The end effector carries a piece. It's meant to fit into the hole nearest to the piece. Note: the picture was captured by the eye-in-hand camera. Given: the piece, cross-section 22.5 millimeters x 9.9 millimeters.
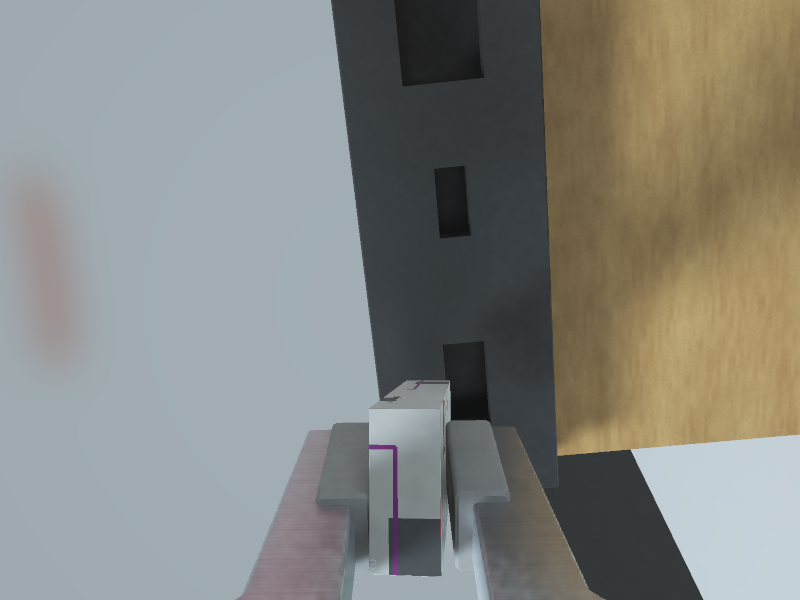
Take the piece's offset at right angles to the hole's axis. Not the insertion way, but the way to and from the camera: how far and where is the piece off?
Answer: 1 mm too far from the camera
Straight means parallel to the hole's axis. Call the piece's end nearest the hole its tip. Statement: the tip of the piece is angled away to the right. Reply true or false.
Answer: true
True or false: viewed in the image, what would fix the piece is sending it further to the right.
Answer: True
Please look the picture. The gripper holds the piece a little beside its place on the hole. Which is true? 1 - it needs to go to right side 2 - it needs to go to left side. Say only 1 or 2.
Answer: 1
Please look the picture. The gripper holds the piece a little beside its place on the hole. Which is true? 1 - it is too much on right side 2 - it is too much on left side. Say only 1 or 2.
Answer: 2
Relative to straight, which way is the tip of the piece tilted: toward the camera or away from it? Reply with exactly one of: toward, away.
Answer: away
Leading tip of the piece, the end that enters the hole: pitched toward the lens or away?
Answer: Away
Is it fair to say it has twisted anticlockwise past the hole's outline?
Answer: No
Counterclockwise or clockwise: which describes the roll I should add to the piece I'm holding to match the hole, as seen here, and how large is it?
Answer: Counterclockwise, 4.5°.
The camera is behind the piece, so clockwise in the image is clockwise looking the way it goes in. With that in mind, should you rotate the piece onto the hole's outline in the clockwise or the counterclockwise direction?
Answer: Rotate it in the counterclockwise direction.
